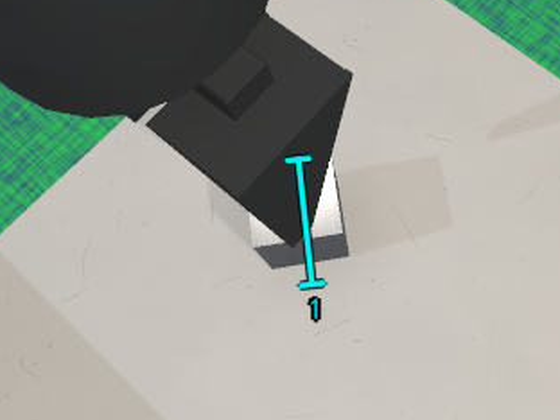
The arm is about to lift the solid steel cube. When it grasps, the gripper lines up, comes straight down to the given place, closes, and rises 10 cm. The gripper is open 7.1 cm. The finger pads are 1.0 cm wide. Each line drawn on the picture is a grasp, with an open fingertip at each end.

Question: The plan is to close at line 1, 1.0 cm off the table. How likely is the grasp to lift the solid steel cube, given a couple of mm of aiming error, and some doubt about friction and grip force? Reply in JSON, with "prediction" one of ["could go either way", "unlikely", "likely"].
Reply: {"prediction": "likely"}
